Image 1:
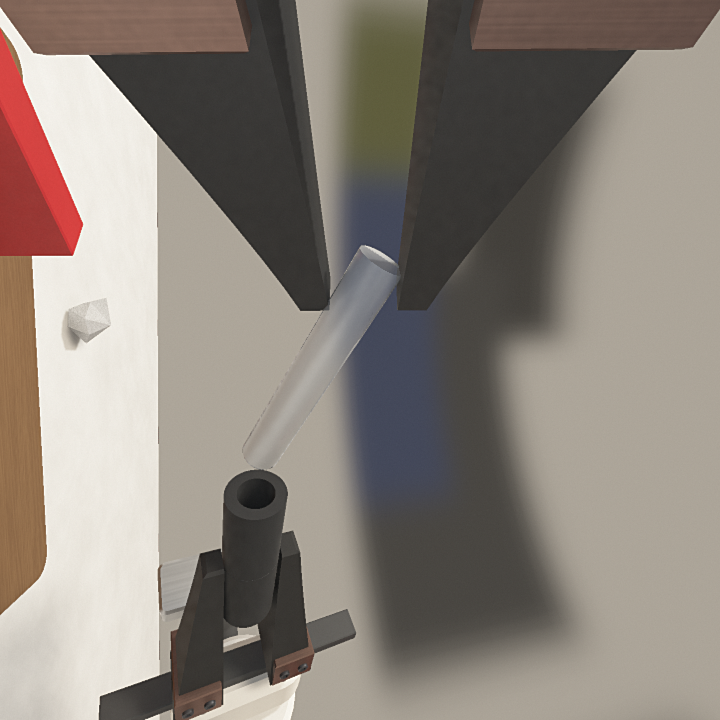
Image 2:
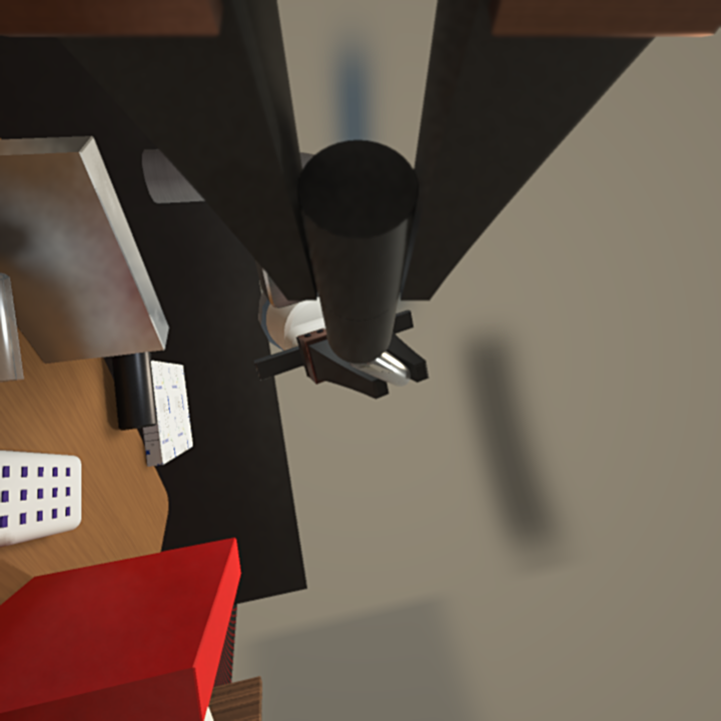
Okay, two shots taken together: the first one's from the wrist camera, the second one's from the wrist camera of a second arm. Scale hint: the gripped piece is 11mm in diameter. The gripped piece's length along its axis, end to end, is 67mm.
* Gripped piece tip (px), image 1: (259, 455)
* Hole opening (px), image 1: (256, 493)
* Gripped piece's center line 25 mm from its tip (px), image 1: (296, 396)
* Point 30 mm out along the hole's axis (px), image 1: (263, 418)
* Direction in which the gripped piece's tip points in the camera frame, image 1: [-0.50, 0.73, 0.47]
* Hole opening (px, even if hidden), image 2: (359, 333)
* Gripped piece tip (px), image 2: (359, 351)
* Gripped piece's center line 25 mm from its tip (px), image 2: (377, 362)
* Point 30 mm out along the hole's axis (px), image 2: (359, 364)
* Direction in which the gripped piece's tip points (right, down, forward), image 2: [-0.29, -0.15, -0.94]
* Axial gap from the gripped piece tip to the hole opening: 16.2 mm
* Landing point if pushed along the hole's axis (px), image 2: (358, 333)
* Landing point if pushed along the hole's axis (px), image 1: (256, 493)
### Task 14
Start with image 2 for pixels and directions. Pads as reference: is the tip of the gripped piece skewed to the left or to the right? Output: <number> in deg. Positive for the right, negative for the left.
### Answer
-30.6
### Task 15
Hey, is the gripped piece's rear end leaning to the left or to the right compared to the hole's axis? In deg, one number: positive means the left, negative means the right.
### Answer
-17.2
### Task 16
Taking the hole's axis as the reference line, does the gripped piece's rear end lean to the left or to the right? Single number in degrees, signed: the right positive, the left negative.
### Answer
17.2
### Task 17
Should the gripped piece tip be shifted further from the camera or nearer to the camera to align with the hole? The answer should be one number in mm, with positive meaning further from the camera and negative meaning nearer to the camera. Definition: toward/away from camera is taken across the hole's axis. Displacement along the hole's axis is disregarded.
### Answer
0.1
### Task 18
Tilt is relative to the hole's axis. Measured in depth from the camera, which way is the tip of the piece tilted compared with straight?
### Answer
Toward the camera
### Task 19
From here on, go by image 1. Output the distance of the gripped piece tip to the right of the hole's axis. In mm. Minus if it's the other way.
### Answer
-0.1
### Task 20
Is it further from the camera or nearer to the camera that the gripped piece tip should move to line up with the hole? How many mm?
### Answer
0.0 mm
